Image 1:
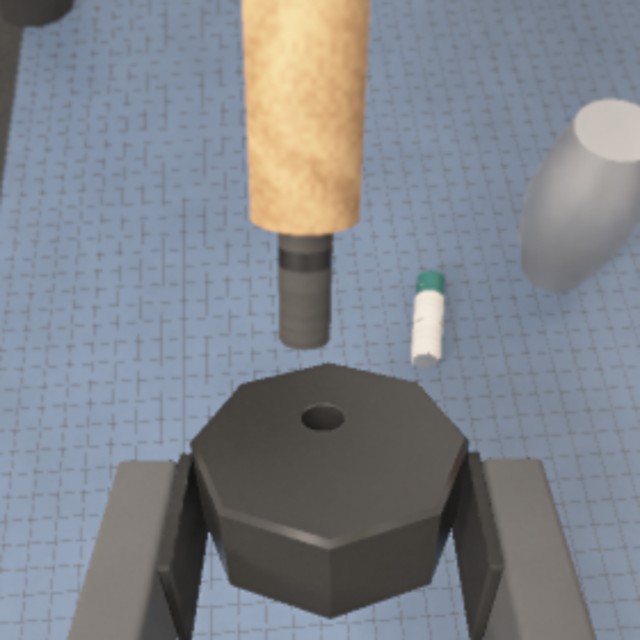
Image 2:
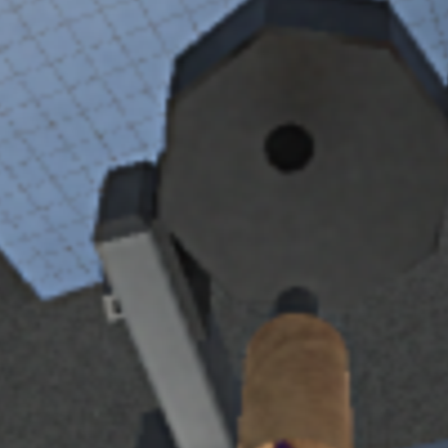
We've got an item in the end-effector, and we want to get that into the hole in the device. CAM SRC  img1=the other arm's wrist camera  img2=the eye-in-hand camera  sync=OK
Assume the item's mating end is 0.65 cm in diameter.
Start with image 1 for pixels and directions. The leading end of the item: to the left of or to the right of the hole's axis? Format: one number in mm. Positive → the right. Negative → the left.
-2.3
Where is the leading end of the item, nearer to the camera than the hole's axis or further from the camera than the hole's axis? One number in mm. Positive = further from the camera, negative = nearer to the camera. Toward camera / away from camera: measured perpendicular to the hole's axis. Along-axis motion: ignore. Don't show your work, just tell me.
-11.8
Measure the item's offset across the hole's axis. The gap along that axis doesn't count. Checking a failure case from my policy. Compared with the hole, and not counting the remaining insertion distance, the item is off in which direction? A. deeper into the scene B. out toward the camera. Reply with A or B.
B
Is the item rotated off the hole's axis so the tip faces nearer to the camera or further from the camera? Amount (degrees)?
nearer, 6 deg
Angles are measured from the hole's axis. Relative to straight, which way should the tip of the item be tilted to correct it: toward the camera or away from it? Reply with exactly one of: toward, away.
away
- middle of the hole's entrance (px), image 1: (322, 416)
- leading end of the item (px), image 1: (304, 339)
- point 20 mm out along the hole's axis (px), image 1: (321, 306)
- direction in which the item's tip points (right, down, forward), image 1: [-0.02, 0.82, 0.58]
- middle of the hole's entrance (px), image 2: (289, 148)
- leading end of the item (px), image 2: (296, 309)
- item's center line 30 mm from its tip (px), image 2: (295, 419)
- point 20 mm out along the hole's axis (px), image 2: (288, 217)
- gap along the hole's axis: 21.9 mm
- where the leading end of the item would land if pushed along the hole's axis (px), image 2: (297, 230)
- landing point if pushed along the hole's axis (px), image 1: (309, 466)
